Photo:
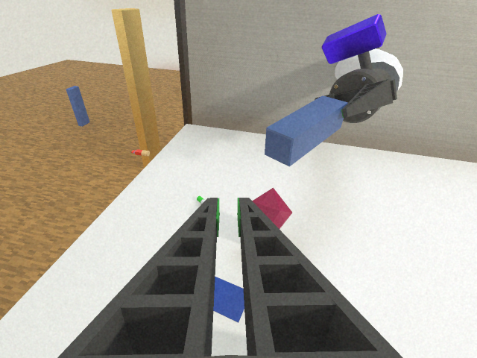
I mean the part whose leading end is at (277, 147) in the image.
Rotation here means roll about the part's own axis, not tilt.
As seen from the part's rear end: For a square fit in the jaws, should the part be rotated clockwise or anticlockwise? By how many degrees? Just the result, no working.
clockwise, 27°
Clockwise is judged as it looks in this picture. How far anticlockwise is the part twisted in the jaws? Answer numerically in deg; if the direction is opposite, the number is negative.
-27
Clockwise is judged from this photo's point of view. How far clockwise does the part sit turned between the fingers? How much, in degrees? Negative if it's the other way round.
+27
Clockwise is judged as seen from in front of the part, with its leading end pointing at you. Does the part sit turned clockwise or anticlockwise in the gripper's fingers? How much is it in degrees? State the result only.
clockwise, 27°
